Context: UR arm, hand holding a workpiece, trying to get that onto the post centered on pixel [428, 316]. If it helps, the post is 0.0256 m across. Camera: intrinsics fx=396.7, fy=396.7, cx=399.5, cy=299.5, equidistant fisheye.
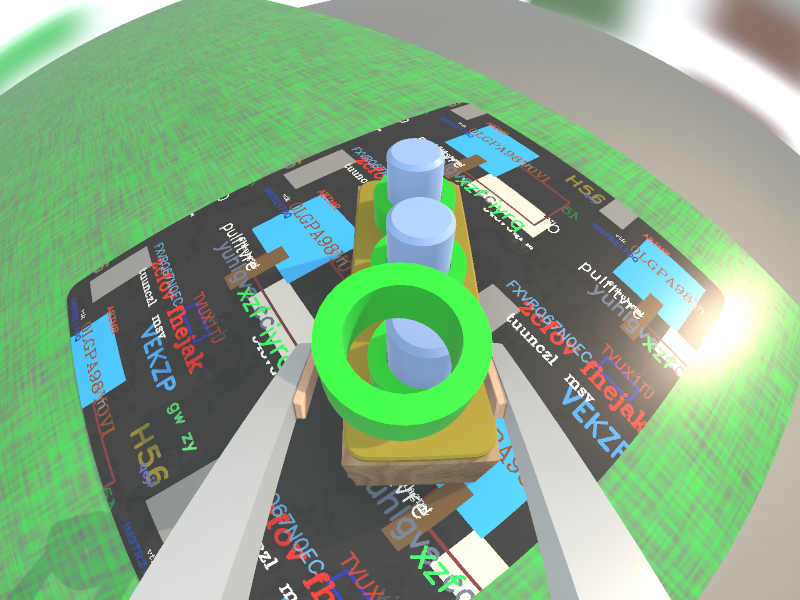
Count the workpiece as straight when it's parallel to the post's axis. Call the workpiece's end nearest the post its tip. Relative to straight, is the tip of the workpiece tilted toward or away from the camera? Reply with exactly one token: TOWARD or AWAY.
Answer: AWAY
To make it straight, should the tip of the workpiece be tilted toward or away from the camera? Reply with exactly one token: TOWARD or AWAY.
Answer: TOWARD
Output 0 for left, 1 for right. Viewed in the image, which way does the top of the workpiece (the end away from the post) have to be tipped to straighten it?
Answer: 0
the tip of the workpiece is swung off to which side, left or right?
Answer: left
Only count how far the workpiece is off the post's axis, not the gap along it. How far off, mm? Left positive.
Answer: 7.1 mm
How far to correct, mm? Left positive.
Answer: -7.1 mm
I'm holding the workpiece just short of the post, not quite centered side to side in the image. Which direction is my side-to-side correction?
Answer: Rightward.
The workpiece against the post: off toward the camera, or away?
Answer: toward the camera
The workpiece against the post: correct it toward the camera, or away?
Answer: away
